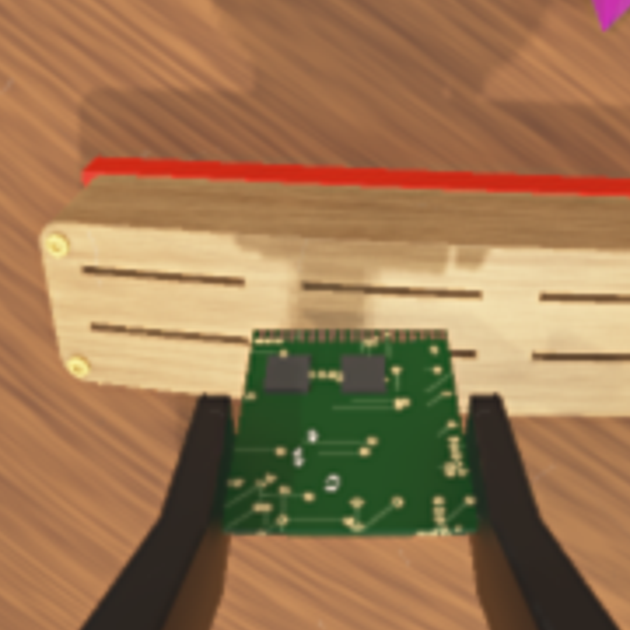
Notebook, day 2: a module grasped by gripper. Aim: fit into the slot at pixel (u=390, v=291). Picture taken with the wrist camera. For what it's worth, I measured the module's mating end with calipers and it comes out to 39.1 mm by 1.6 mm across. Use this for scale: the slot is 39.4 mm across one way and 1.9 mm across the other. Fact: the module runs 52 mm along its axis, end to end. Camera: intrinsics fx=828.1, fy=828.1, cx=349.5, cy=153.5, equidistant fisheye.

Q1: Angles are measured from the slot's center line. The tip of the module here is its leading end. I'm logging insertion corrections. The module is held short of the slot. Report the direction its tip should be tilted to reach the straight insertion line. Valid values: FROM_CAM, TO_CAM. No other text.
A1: FROM_CAM
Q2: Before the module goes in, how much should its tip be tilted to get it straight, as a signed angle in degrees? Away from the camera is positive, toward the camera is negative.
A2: +3°
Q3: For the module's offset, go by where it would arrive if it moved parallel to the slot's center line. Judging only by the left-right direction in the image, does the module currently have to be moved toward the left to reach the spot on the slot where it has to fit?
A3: No
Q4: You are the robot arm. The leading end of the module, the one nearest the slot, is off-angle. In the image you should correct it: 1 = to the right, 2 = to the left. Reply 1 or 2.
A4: 1
